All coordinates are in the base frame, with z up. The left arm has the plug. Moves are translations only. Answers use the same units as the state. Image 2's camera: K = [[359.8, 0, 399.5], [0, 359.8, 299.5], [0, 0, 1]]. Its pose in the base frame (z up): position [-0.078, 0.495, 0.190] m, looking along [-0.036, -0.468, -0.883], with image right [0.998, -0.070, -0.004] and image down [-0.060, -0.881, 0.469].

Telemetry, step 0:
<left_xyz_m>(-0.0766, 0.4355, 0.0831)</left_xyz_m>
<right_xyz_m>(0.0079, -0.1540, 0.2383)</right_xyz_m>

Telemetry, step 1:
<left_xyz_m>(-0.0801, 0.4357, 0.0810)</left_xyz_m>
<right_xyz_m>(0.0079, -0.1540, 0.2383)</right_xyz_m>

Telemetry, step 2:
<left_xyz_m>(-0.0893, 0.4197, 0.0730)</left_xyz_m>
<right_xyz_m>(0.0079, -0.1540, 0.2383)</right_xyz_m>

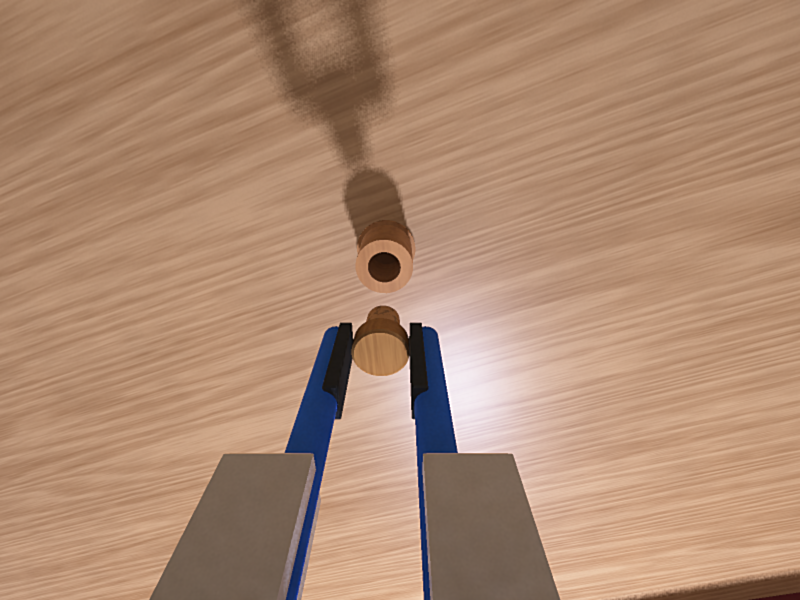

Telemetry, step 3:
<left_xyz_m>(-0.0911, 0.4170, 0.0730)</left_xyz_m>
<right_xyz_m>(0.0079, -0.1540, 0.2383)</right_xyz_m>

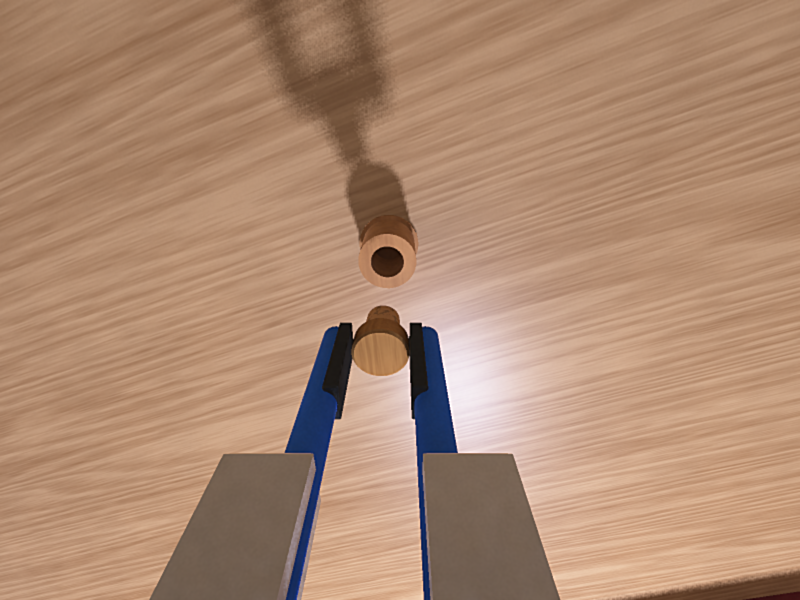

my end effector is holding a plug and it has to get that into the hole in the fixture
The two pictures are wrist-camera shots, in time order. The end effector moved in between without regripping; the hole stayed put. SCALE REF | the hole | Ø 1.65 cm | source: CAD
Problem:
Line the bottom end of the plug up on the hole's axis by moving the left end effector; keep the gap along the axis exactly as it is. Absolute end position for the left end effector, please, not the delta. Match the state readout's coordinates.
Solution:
(-0.0893, 0.4310, 0.0730)
